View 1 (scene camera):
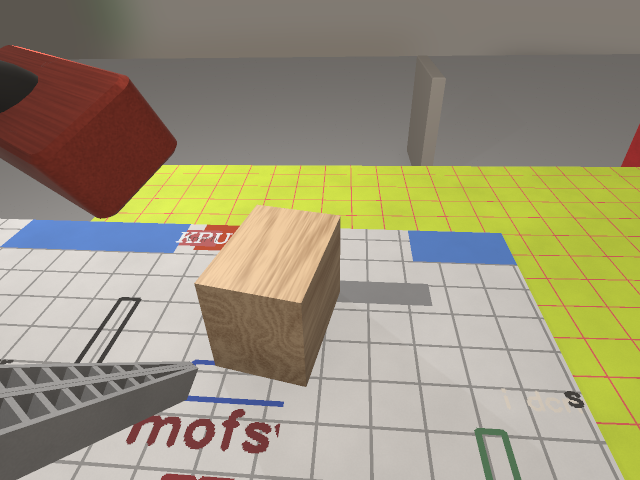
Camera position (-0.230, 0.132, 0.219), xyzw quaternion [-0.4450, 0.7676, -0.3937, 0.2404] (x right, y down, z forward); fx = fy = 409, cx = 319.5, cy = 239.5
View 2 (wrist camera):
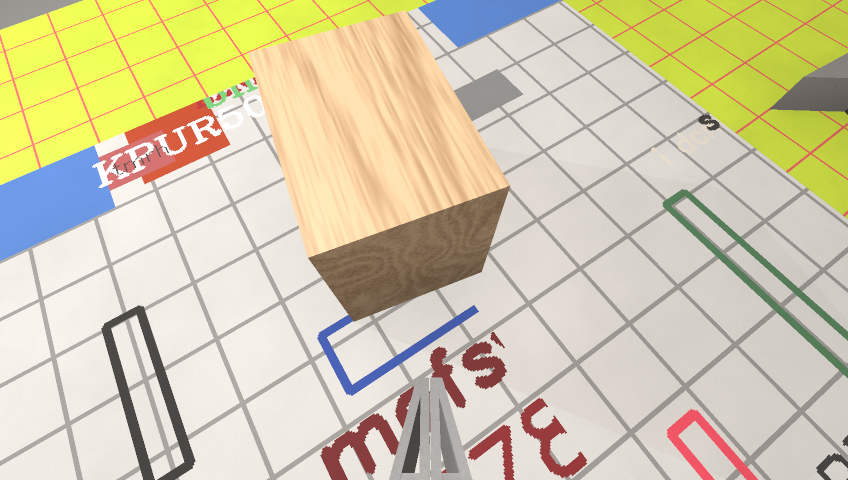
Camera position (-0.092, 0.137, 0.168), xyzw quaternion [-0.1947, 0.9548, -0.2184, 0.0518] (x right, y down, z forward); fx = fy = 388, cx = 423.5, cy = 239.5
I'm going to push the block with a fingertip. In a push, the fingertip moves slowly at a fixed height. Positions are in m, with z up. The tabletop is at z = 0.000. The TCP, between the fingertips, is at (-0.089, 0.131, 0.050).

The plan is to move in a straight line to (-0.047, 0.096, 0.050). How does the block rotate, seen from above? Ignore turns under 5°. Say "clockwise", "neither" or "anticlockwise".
clockwise

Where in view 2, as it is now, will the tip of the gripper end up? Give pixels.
(354, 243)

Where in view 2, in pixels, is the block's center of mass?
(378, 174)
